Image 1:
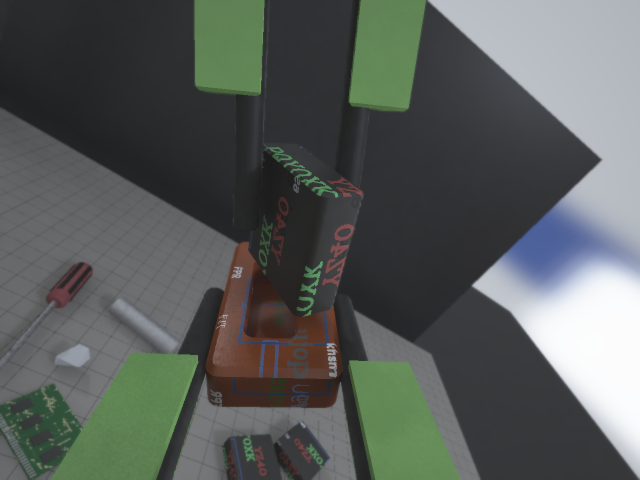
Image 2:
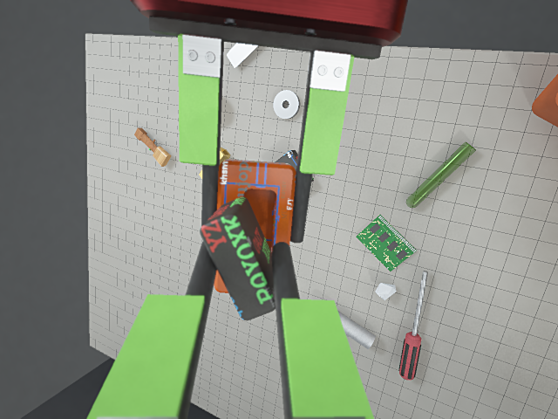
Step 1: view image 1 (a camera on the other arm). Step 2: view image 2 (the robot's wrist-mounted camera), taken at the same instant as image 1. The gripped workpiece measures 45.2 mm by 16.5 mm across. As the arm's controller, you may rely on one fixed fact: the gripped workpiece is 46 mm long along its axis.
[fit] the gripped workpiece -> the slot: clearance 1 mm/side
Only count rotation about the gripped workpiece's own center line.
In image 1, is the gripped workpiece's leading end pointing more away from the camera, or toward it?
away
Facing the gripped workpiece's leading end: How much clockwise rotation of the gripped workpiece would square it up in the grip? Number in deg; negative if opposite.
-27
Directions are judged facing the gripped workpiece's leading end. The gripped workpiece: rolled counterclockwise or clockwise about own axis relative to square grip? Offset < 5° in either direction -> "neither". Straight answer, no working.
clockwise
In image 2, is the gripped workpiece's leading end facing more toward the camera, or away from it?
away
